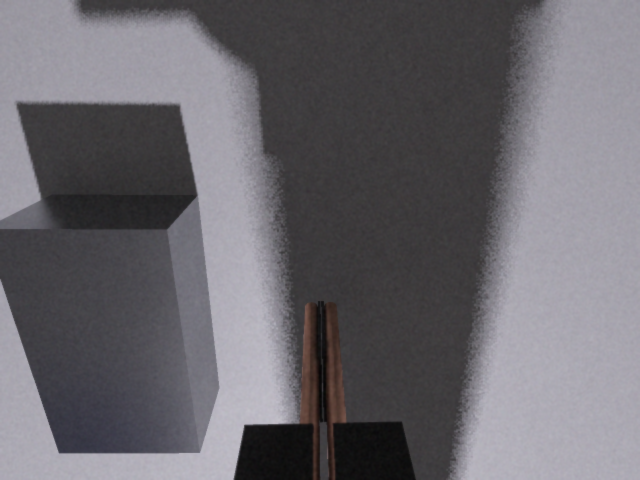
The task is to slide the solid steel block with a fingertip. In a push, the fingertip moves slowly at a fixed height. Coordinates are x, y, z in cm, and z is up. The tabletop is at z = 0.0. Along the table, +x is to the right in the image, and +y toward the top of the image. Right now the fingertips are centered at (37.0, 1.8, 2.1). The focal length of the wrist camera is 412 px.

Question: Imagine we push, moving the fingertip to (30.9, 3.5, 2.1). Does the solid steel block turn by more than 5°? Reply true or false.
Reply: true
